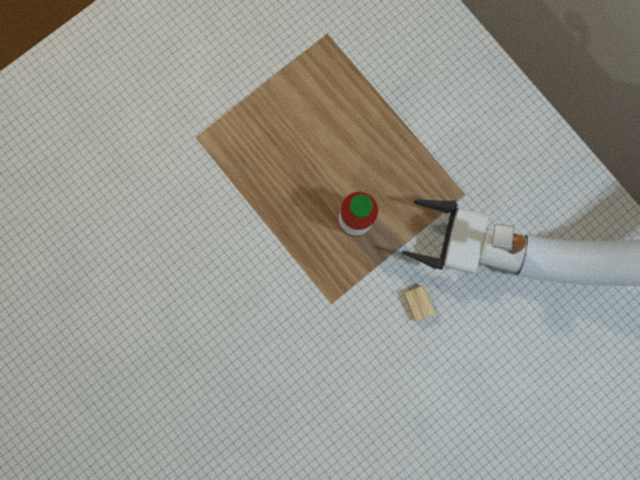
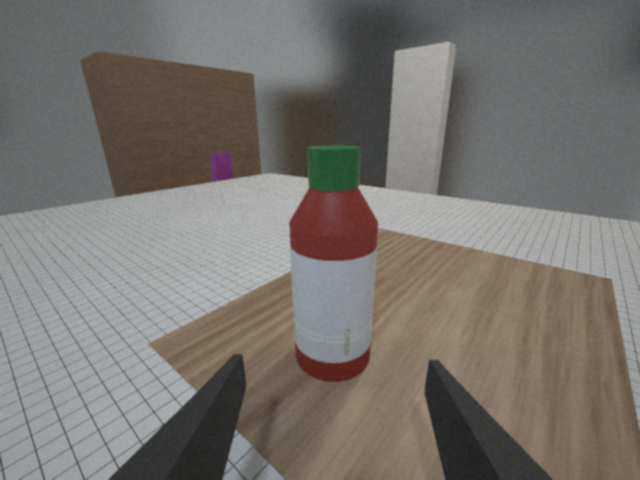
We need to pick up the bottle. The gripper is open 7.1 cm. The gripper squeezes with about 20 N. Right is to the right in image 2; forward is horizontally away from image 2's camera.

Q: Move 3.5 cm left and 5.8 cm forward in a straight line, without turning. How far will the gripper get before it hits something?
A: About 5.9 cm
